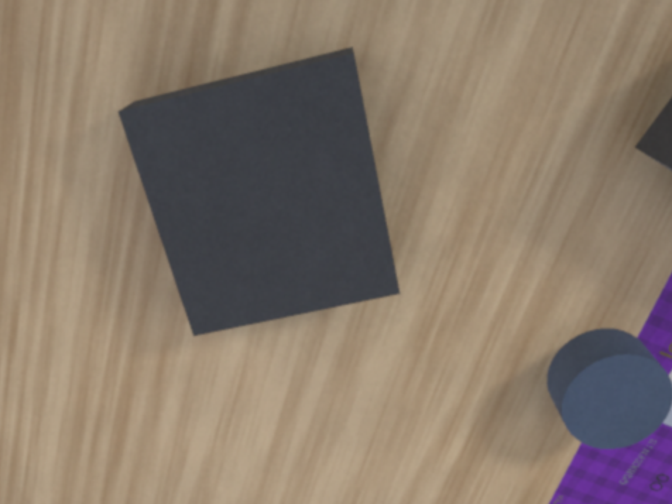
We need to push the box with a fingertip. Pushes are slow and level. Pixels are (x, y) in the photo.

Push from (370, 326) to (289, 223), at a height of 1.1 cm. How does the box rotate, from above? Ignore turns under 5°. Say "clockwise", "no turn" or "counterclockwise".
no turn
